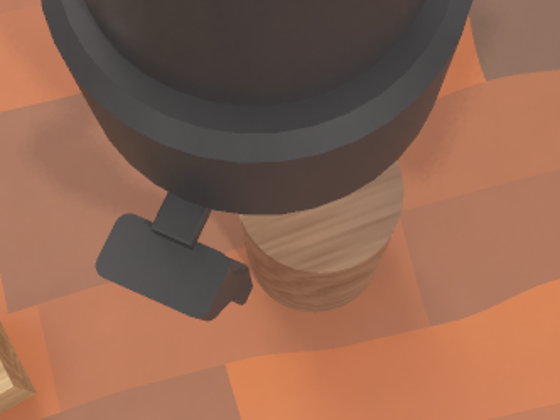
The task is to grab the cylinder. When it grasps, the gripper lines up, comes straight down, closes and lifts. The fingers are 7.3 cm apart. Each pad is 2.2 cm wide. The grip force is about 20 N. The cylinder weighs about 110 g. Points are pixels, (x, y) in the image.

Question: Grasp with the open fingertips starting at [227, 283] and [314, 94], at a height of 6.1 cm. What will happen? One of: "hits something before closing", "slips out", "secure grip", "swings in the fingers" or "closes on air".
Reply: secure grip
